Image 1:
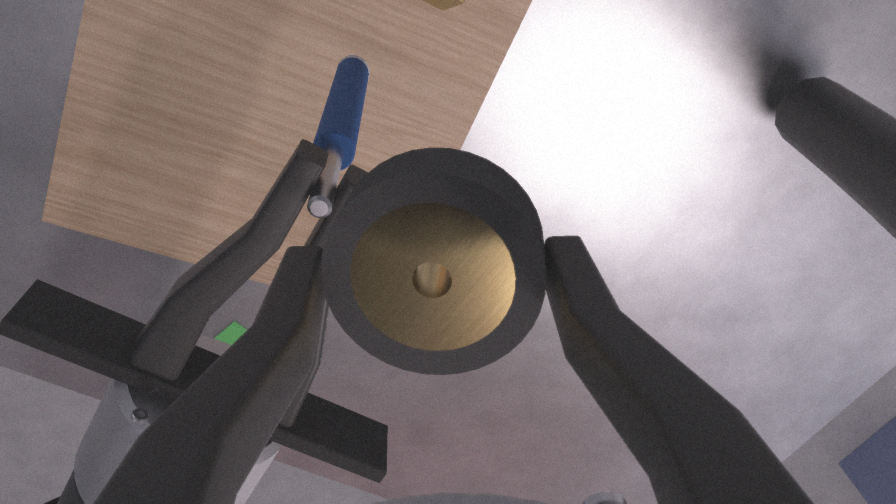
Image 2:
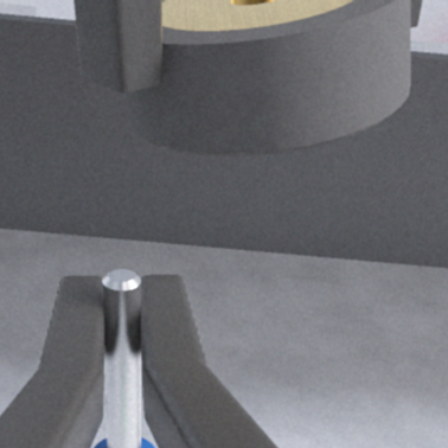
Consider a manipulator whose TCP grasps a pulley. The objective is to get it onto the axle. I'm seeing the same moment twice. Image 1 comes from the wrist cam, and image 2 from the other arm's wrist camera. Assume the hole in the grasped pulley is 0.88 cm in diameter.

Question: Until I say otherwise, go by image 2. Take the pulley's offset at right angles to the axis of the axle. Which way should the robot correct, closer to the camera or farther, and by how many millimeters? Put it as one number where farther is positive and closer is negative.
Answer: -20.4 mm
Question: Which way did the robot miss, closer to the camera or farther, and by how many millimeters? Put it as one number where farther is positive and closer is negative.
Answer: +20.4 mm
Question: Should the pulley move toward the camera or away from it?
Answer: toward
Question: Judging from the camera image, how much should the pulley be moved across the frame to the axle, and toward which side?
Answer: 24.7 mm toward the left
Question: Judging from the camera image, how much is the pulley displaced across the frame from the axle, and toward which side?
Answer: 24.7 mm toward the right
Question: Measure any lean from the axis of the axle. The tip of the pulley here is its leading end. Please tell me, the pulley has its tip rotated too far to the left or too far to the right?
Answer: Too far to the right.
